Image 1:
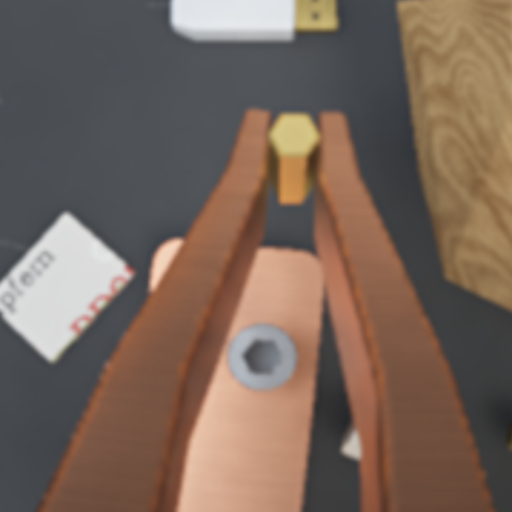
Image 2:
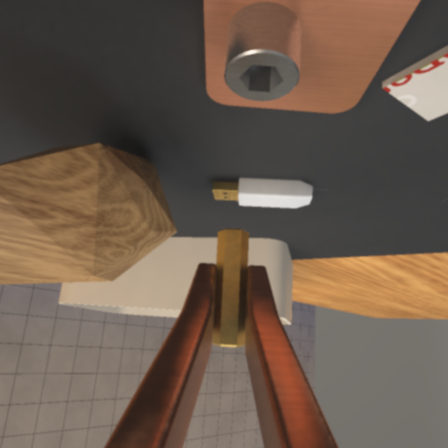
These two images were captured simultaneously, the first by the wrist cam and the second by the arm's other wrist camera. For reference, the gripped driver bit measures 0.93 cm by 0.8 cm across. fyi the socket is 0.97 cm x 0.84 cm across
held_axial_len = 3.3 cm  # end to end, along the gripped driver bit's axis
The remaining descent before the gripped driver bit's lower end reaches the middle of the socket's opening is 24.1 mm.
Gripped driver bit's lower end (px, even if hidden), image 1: (291, 185)
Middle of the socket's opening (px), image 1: (262, 357)
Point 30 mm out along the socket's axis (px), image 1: (262, 355)
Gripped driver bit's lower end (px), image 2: (233, 231)
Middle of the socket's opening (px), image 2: (261, 79)
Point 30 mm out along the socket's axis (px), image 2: (253, 208)
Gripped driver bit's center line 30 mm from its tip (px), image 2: (228, 334)
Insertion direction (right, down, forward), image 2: [0.08, -0.96, 0.25]
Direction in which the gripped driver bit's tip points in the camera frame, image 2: [0.05, -0.98, 0.20]
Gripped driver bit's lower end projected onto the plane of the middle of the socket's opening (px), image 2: (238, 157)
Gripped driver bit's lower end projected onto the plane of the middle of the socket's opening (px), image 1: (288, 206)
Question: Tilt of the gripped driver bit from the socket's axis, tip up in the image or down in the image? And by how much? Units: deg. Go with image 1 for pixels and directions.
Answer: Down, 4 deg
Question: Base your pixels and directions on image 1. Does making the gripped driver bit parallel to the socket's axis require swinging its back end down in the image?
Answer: Yes
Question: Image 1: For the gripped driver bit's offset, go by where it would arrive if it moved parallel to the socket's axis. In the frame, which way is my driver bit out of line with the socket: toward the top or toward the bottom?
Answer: top
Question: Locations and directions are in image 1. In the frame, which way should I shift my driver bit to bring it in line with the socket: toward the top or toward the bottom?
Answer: bottom
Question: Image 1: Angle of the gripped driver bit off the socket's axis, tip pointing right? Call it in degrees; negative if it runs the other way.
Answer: 1
